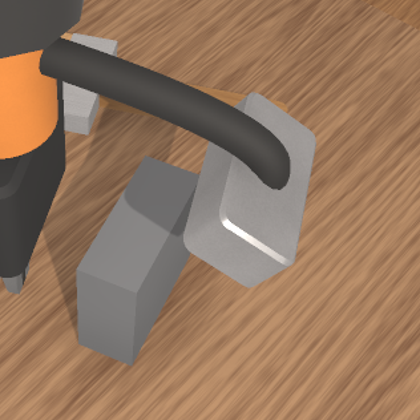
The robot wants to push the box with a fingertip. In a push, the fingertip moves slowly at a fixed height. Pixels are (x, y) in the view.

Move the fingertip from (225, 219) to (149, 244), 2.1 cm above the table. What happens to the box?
It slides, and turns counterclockwise by about 30° (seen from above).
